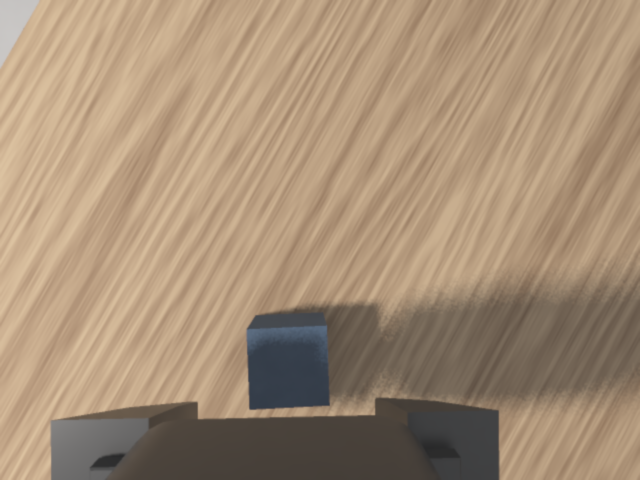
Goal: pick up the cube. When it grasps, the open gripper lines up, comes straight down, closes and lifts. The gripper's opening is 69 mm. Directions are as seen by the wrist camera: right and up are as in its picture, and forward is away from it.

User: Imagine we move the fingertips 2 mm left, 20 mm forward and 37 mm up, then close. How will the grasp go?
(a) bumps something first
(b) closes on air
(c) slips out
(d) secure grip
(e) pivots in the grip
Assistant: d
